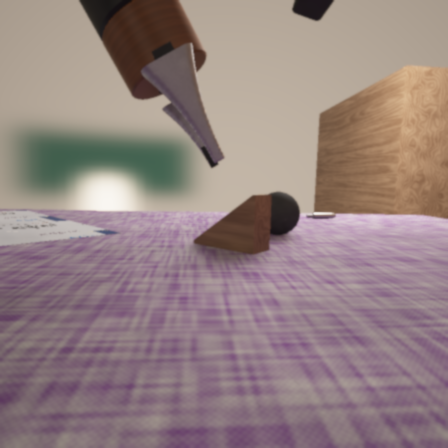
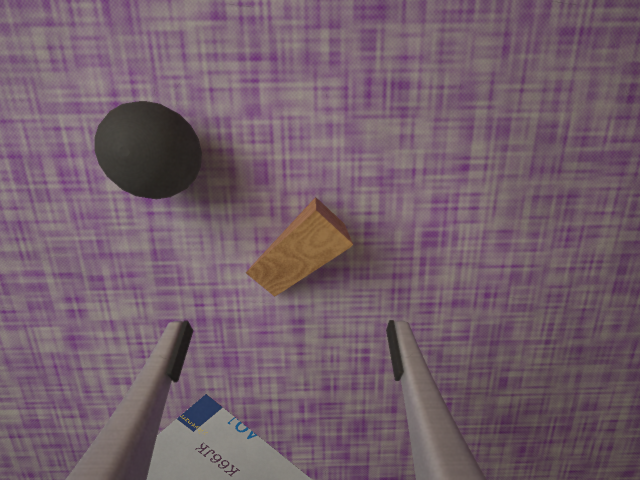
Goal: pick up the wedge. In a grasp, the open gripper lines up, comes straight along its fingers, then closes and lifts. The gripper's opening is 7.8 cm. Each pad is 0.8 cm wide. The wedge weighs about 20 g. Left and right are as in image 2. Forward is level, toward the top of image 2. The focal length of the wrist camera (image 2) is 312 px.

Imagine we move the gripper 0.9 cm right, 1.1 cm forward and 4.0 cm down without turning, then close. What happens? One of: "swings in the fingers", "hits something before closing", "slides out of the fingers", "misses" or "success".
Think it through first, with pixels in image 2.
Open fingertips: (236, 265) and (388, 265)
Their height above the table: 2.7 cm
Way in: clear.
The fingers overlap it by 0.3 cm from their tips.
They meet a corner or a slope.
That's too steep for friction to hold.
Answer: slides out of the fingers

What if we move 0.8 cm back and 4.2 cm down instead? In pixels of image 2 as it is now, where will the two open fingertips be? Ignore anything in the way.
(222, 297) and (368, 296)
